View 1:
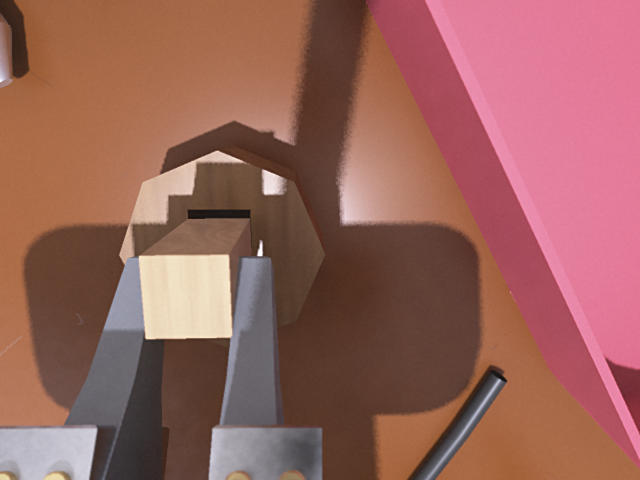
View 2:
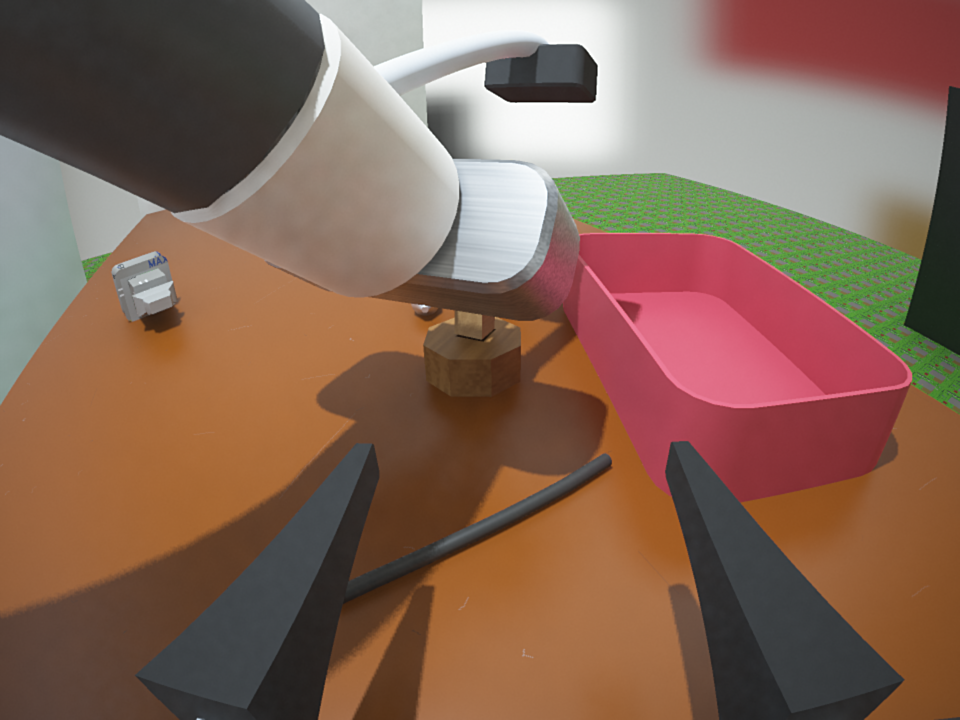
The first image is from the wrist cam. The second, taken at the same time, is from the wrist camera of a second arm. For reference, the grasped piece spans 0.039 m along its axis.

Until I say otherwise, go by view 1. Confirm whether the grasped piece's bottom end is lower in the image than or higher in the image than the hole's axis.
Lower
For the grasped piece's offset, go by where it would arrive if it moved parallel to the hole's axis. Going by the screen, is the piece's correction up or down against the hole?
The correction is up on the screen.
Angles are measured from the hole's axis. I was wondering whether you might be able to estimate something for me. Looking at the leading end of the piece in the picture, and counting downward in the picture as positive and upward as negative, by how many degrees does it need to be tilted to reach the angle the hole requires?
-3°
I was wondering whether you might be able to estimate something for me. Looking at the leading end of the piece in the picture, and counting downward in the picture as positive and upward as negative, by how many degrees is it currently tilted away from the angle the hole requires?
+3°
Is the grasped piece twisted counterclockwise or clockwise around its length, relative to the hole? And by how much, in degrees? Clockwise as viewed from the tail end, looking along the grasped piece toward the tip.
0°
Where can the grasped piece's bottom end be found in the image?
[220, 248]
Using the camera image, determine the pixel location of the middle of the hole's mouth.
[220, 239]
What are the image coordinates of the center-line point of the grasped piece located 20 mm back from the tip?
[206, 269]
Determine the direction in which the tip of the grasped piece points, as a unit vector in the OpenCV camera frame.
[-0.04, -0.22, 0.98]
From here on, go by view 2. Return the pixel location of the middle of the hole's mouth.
[476, 332]
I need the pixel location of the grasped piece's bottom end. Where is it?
[474, 331]
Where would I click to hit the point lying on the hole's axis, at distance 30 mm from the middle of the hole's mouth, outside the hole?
[474, 282]
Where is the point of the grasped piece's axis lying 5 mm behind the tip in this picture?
[474, 322]
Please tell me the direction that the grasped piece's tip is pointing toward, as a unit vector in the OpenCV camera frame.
[-0.01, 0.89, 0.46]
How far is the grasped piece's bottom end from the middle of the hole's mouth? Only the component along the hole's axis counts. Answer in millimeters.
2.0 mm
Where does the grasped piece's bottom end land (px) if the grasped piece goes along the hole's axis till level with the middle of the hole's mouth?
[474, 334]
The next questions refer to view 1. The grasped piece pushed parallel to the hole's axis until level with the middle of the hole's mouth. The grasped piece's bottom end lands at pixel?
[221, 246]
